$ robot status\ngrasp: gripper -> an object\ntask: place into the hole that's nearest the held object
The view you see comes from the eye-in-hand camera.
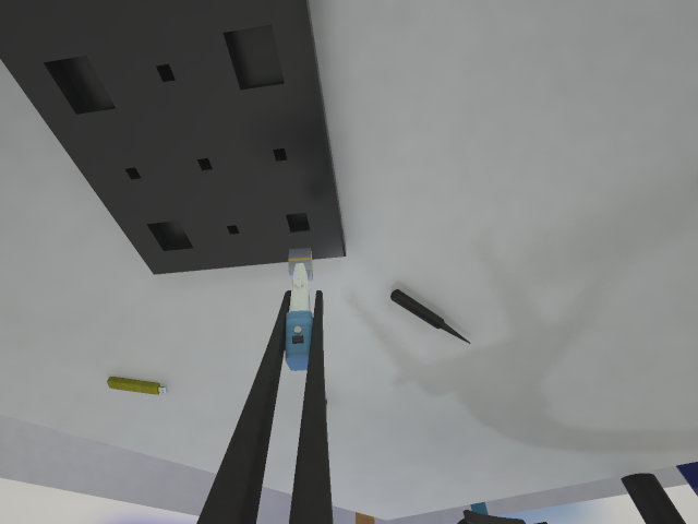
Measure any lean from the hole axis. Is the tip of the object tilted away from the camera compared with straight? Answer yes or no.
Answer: no
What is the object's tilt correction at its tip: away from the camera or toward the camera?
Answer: The tip needs 15° away from the camera.
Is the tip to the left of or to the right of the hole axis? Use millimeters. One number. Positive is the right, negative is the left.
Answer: +4.4
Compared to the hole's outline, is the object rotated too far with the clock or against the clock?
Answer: with
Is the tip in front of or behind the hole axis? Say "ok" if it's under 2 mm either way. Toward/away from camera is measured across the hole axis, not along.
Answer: In front
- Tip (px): (301, 254)
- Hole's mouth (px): (297, 222)
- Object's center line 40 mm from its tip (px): (301, 344)
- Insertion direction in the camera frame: [0.01, -0.65, 0.76]
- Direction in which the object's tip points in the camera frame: [-0.08, -0.85, 0.53]
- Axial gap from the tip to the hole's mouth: 30.7 mm
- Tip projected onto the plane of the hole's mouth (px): (308, 217)
